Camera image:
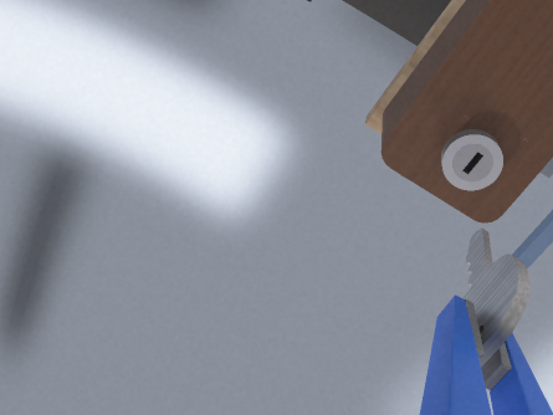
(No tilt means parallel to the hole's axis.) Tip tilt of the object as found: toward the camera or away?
As found, the tip is tilted 10° away from the camera.
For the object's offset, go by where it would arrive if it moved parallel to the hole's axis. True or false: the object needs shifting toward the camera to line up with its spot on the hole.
True
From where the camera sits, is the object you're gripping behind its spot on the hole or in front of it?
Behind
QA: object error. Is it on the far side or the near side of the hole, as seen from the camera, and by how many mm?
Far side, 3 mm
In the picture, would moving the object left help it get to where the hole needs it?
No
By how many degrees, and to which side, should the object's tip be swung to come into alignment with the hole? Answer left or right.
3 degrees, left
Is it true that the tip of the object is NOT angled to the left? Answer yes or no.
yes
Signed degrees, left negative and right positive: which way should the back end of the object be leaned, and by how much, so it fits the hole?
+3°
